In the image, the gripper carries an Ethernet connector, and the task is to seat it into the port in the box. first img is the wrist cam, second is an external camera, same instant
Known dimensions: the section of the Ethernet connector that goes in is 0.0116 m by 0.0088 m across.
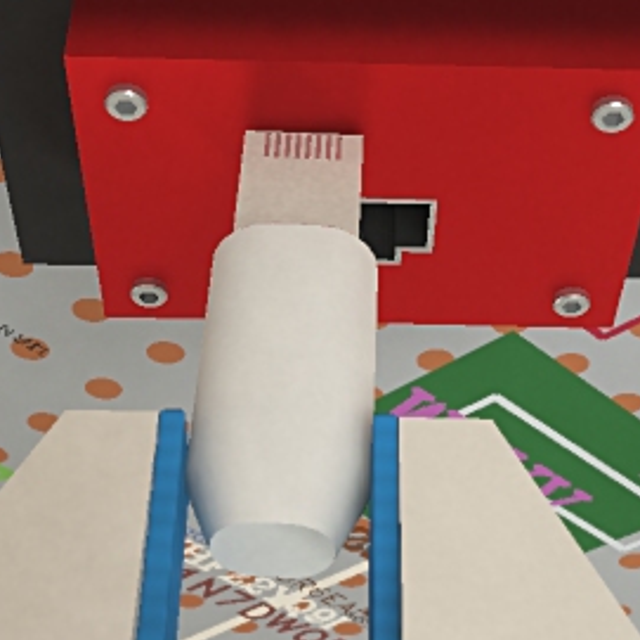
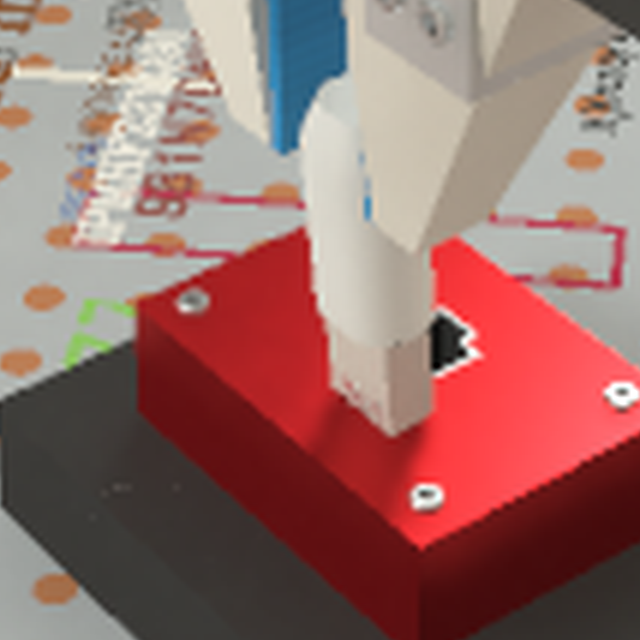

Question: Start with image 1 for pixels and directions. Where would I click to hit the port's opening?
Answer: [370, 224]
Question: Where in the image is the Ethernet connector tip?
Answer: [304, 156]
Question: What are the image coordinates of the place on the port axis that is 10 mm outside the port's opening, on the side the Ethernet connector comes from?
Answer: [370, 300]
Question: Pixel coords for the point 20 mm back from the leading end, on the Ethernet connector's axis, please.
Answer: [292, 303]
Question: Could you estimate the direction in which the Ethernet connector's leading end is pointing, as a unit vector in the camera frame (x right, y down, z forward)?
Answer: [0.04, -0.70, 0.71]
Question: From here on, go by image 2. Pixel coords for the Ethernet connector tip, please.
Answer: [383, 400]
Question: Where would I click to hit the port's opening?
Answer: [419, 340]
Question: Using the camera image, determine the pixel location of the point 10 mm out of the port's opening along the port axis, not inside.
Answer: [420, 276]
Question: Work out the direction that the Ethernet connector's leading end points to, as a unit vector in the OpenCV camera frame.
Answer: [0.07, 0.81, 0.58]
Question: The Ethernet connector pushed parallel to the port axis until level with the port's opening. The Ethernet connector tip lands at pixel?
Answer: [383, 404]
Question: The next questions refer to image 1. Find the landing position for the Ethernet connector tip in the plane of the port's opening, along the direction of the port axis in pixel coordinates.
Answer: [304, 151]
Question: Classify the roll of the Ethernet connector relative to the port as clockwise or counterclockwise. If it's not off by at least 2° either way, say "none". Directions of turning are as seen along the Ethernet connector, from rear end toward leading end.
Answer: none
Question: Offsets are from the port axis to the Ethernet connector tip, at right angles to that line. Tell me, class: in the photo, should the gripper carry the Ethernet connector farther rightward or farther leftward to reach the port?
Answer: It should carry it farther rightward.
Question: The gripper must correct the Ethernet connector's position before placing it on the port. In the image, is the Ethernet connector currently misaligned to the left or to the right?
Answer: To the left
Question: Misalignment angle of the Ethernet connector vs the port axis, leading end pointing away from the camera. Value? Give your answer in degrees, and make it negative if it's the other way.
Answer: 6
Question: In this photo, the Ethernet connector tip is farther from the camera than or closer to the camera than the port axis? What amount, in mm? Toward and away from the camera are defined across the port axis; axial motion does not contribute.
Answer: 11 mm closer
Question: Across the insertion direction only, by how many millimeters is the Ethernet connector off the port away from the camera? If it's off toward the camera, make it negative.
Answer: -11 mm
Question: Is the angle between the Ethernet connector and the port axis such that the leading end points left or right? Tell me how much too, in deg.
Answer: 1° right
